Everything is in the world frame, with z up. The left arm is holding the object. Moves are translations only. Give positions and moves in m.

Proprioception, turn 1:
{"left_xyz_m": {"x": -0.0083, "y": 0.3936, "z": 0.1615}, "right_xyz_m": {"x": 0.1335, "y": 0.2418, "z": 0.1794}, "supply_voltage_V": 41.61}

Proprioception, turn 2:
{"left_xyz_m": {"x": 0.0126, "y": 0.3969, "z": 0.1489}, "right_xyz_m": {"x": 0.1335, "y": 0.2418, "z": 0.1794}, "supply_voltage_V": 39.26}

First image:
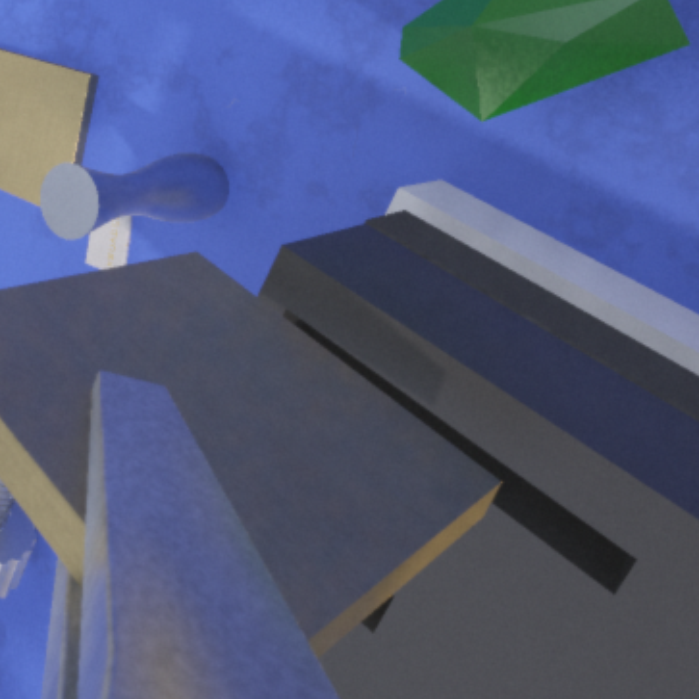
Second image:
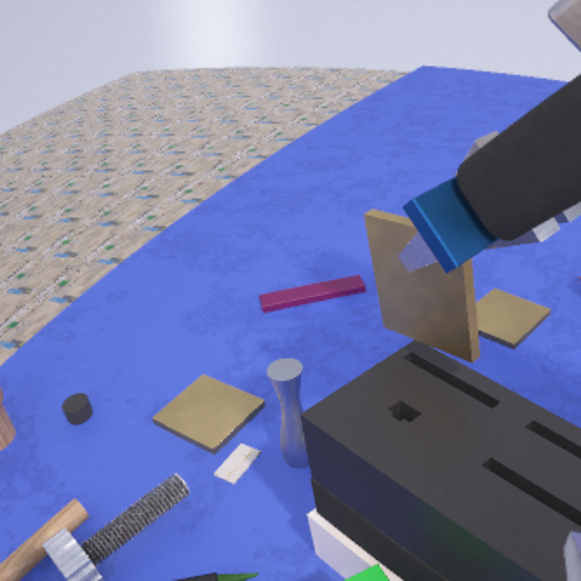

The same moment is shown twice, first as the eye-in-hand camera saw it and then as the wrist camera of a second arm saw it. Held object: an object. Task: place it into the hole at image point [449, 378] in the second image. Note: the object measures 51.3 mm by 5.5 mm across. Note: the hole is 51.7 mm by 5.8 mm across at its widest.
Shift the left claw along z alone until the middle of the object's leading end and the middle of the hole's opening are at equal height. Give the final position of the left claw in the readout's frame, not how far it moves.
{"x": 0.0126, "y": 0.3969, "z": 0.1380}
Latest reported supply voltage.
39.26 V
